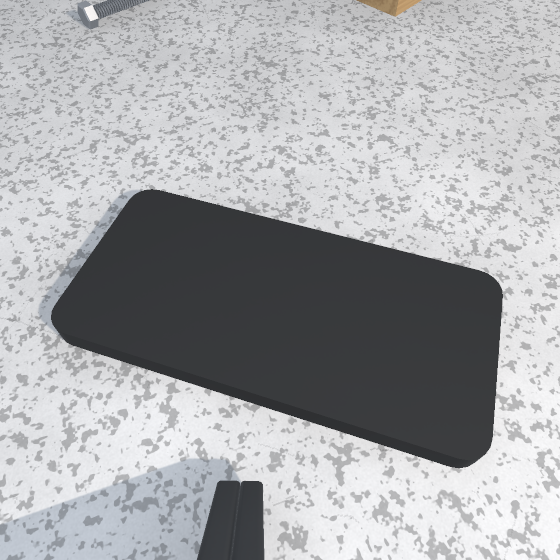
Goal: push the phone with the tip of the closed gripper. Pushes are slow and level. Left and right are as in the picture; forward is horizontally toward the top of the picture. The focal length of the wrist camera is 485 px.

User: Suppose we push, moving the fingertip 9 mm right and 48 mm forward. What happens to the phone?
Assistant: It slides along with almost no turn.

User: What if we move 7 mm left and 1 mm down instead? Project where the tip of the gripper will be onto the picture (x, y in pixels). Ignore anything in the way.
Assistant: (217, 495)

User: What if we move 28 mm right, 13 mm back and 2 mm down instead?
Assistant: (340, 549)

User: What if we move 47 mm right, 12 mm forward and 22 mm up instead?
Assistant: (417, 429)

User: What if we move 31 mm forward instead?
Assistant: (245, 390)
